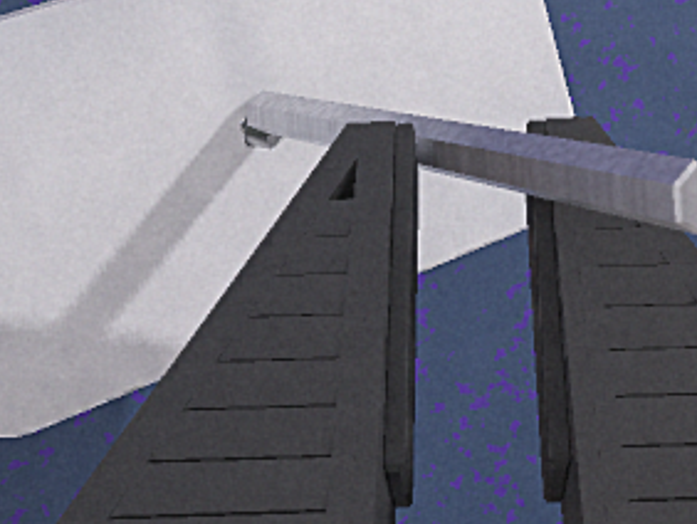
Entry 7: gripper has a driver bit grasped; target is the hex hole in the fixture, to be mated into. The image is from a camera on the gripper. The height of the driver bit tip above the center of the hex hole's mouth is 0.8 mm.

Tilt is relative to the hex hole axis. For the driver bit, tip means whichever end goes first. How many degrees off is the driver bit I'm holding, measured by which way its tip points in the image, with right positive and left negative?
-19°
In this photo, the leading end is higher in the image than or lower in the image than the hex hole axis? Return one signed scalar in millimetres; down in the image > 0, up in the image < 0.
-2.2
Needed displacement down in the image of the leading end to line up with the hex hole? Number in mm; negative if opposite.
2.2
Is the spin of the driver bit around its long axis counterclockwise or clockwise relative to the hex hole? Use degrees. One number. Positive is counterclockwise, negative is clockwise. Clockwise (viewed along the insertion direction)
-14
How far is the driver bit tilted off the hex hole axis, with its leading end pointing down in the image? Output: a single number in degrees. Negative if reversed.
6
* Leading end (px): (263, 111)
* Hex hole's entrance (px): (264, 127)
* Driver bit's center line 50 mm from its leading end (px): (529, 164)
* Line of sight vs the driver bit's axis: 25 degrees
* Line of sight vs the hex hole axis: 15 degrees
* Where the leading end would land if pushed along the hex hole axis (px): (262, 109)
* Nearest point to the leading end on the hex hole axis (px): (265, 129)
